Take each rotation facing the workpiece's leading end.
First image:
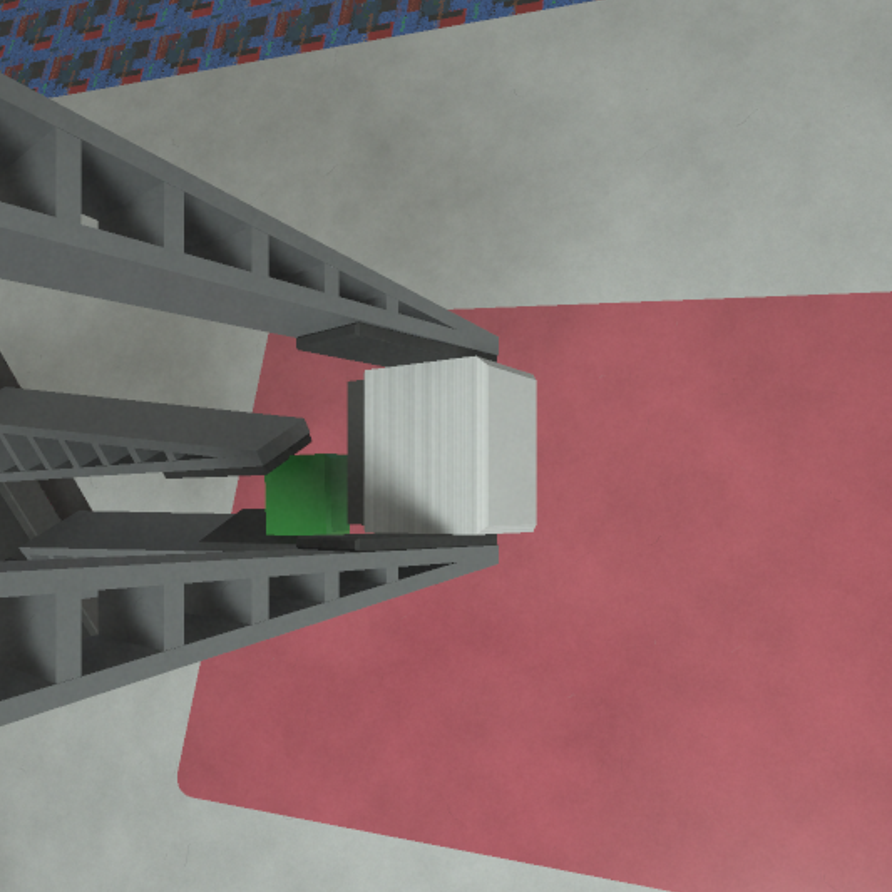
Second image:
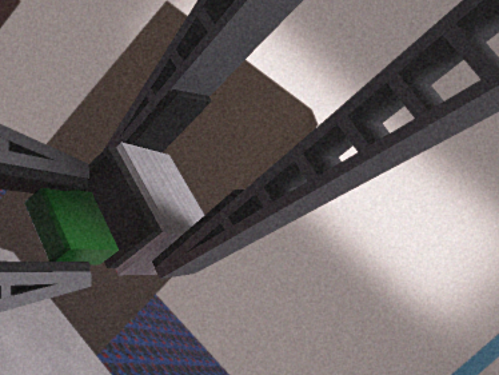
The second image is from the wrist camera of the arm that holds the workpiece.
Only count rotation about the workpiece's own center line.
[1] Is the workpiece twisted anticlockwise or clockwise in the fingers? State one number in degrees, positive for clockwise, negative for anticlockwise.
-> 29
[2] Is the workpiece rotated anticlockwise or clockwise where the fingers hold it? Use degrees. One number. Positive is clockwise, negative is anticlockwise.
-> 29
